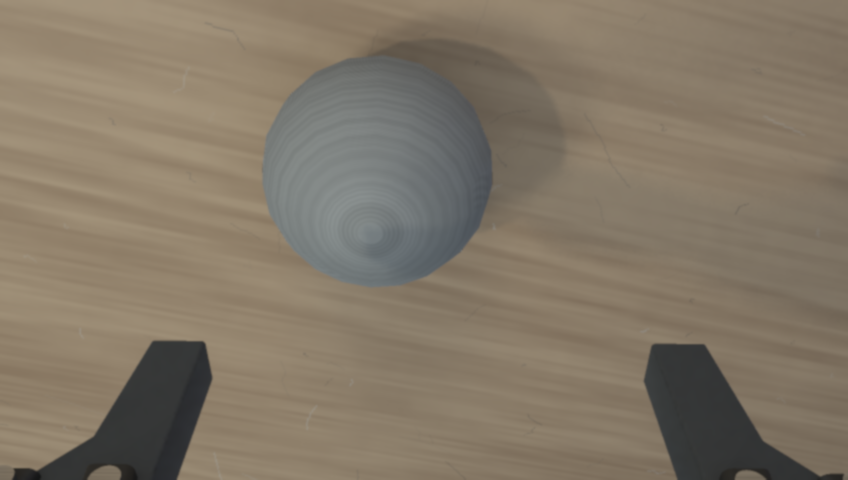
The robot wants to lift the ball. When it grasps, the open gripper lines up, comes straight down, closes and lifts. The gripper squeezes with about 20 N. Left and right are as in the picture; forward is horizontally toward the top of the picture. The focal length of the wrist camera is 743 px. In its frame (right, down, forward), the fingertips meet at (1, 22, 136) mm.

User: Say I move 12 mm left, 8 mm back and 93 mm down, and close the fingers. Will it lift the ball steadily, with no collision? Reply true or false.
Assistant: true
